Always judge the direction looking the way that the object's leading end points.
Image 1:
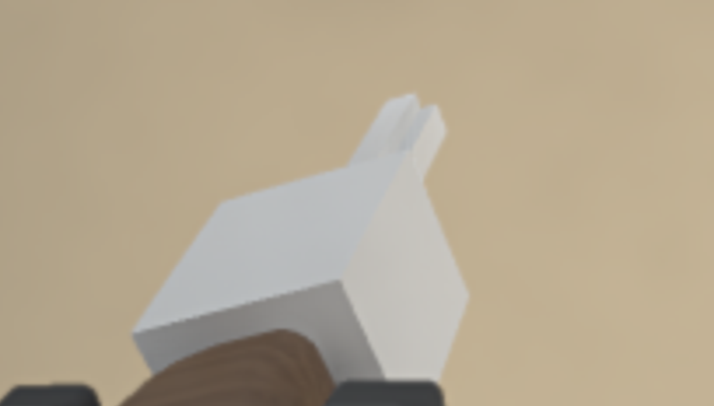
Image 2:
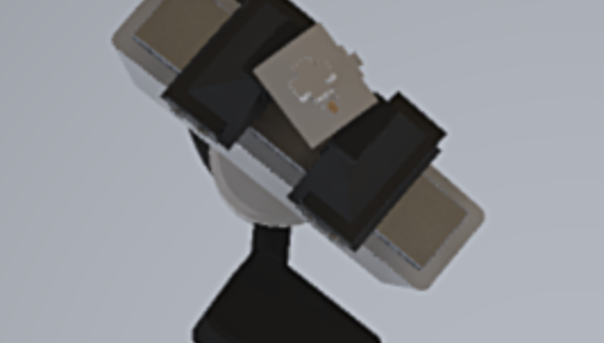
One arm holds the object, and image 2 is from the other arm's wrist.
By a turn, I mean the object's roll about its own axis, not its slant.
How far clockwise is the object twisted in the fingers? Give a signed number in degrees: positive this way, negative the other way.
-13
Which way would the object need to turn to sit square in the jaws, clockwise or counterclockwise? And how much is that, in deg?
13 deg clockwise
